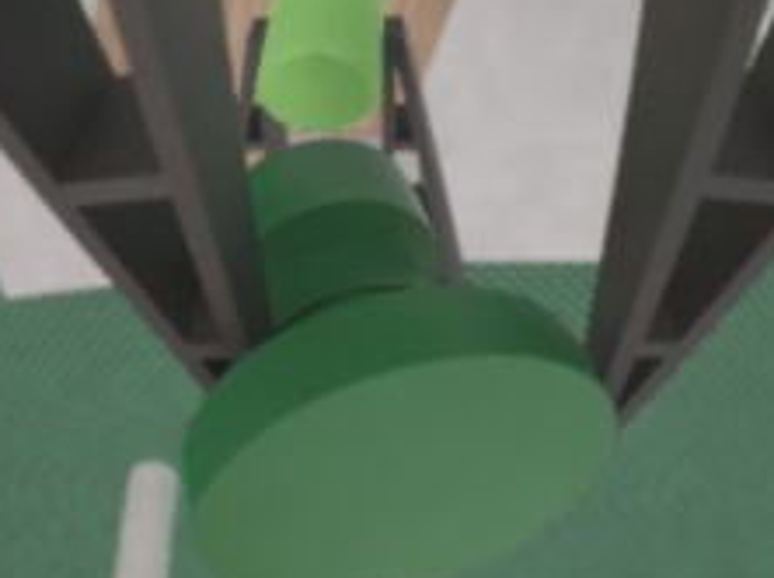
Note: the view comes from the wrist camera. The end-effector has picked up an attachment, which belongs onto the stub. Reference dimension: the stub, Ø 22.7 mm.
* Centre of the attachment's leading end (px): (315,219)
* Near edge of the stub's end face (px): (322,54)
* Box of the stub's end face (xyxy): [266, 54, 369, 131]
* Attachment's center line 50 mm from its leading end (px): (396,457)
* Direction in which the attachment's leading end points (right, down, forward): [-0.28, -0.83, 0.48]
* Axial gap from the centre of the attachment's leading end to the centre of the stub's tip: 23.5 mm
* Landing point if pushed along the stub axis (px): (324,129)
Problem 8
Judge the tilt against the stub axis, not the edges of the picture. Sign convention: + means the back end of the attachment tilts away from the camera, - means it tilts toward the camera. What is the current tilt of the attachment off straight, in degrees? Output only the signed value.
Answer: -10
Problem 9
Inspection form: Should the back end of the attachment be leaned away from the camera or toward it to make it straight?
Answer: The back end should be leaned 10° away from the camera.
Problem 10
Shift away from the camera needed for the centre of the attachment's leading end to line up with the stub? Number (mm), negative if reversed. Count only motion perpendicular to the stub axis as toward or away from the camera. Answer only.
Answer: -8.7
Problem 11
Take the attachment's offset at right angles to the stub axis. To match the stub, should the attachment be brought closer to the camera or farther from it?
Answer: Closer
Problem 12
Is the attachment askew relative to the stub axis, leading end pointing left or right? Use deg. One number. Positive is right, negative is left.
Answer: -15
